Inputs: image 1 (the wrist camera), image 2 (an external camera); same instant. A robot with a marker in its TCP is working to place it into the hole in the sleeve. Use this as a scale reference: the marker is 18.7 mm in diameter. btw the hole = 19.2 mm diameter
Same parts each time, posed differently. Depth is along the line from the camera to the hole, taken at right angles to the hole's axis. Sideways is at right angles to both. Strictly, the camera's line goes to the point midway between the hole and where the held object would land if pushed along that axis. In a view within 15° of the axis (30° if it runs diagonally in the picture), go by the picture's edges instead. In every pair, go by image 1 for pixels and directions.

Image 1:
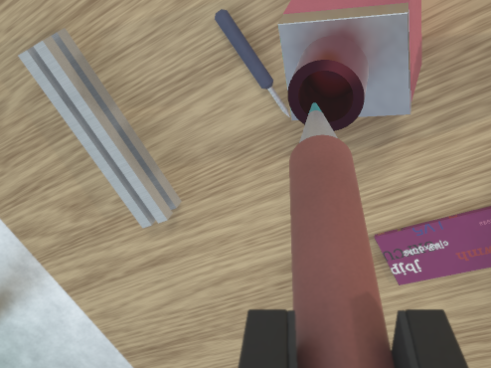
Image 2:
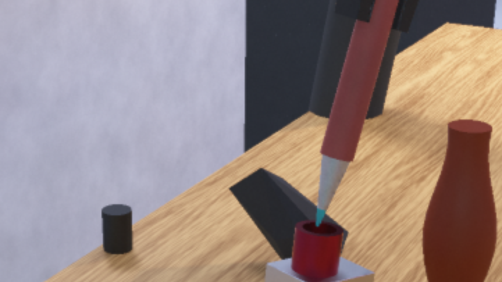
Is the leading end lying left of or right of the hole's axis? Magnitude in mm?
2.8 mm left
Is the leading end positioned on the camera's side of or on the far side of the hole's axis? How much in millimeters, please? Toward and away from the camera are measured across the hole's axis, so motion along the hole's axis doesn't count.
3.0 mm to the far side
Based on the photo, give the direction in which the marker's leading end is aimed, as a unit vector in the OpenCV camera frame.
[0.00, -0.58, 0.82]

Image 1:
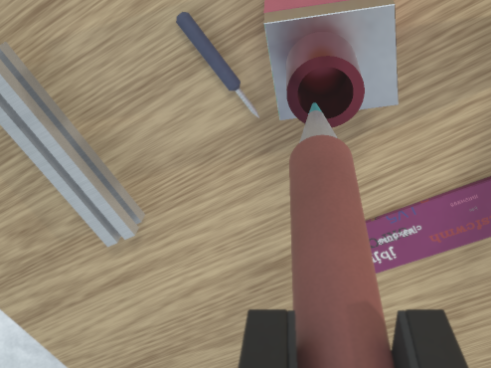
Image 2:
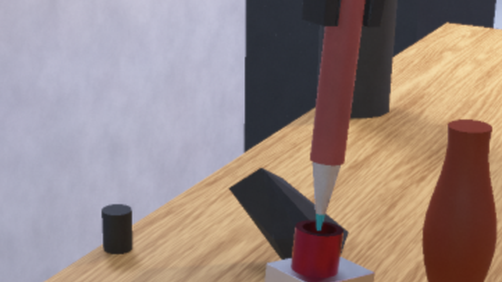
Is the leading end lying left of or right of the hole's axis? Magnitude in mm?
4.3 mm left
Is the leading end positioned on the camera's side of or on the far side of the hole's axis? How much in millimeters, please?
3.4 mm to the far side
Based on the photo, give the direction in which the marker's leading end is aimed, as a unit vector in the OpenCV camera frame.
[0.00, -0.58, 0.82]

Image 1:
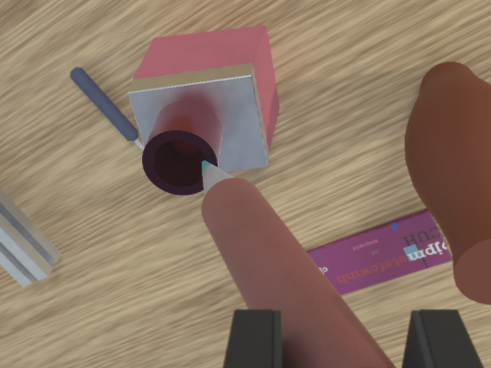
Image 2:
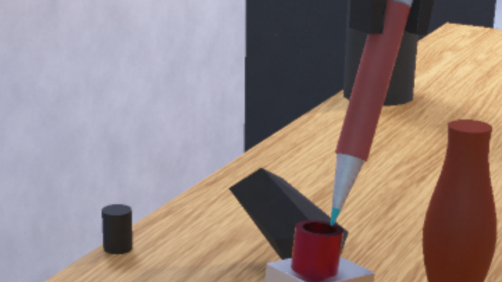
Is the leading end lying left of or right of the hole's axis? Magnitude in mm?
8.2 mm right
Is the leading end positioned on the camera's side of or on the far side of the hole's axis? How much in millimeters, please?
3.1 mm to the camera's side
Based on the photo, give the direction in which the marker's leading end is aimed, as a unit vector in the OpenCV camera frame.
[-0.32, -0.40, 0.86]

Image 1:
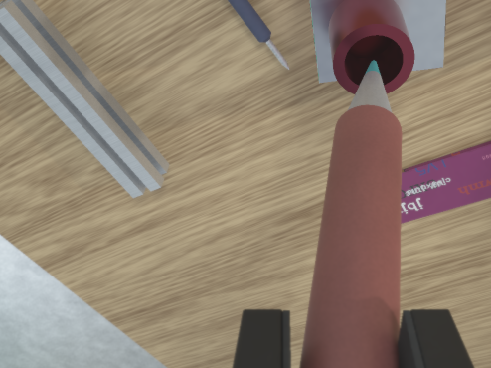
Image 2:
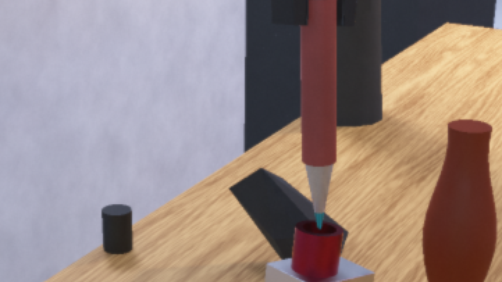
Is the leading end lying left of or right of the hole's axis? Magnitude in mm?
0.1 mm left
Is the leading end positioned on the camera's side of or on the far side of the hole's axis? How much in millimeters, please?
0.0 mm
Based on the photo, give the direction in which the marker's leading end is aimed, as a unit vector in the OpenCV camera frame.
[0.15, -0.68, 0.72]

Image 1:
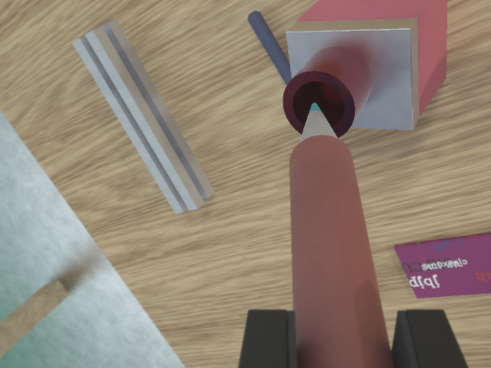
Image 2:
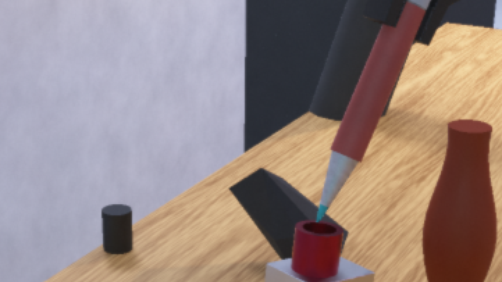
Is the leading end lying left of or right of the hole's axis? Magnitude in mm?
1.4 mm left
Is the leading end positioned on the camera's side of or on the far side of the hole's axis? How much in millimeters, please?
1.5 mm to the camera's side
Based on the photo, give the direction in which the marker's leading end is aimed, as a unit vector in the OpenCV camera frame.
[0.00, -0.58, 0.82]
